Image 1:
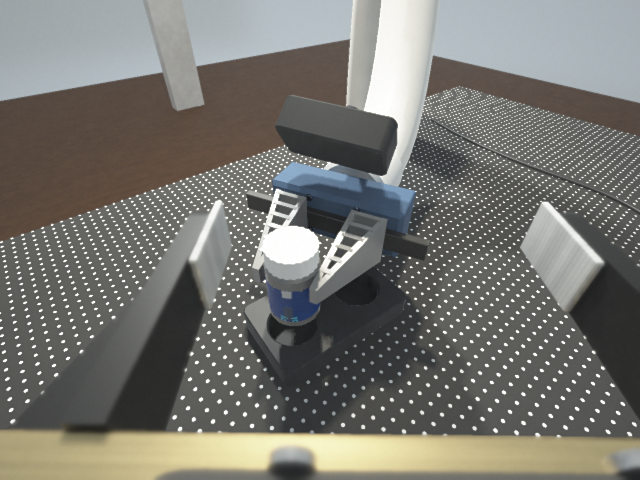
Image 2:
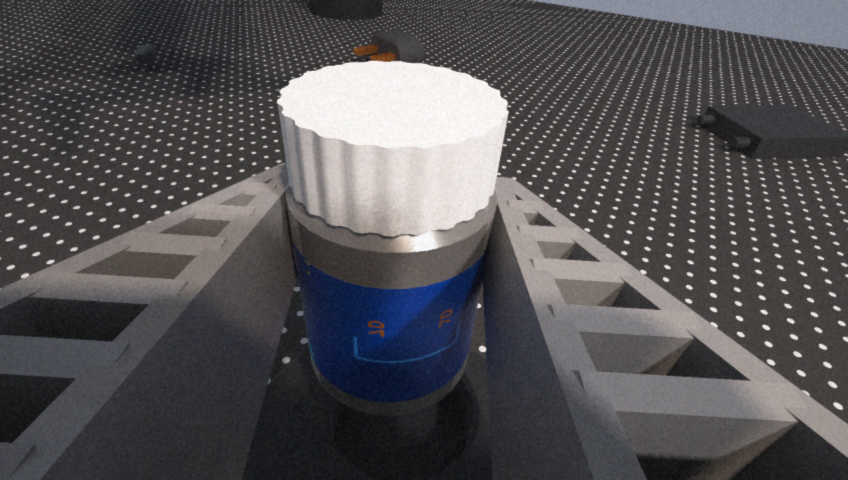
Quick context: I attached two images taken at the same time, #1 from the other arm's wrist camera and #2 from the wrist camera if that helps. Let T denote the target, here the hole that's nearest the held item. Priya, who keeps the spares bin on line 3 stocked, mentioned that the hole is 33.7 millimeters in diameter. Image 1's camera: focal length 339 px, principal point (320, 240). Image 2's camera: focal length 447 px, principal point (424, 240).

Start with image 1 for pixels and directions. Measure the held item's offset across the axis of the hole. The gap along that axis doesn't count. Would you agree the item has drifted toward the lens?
Yes

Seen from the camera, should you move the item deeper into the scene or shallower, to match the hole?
Deeper

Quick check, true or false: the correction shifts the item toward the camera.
False

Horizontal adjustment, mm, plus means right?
-2 mm
